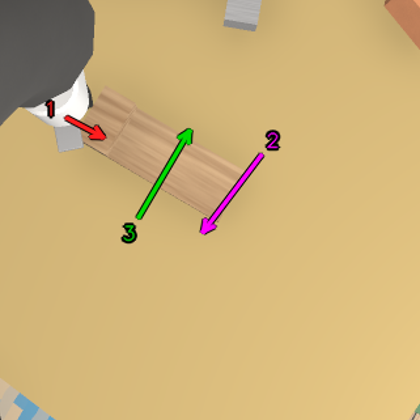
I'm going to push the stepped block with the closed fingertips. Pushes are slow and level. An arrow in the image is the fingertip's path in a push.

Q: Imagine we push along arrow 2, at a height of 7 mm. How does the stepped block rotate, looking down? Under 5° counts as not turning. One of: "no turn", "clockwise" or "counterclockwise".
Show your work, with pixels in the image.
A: The push goes from [261, 155] to [203, 231].
In the image, it goes mostly down.
The center of mass is at [148, 147].
The push's line passes right of the center of mass.
Pushing down, right of the center of mass, turns it clockwise.
Answer: clockwise
